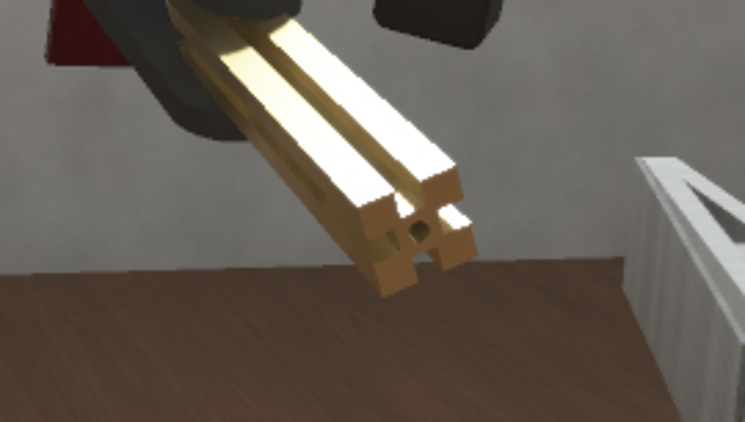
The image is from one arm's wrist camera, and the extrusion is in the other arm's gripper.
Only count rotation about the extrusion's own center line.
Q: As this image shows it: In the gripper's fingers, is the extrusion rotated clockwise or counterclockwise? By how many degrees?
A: 23.8° counterclockwise
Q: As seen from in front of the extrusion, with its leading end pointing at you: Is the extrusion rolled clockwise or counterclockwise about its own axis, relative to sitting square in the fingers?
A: Counterclockwise
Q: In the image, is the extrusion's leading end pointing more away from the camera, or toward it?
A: Toward
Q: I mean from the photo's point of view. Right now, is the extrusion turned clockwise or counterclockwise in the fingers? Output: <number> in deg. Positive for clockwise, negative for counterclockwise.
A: -23.8
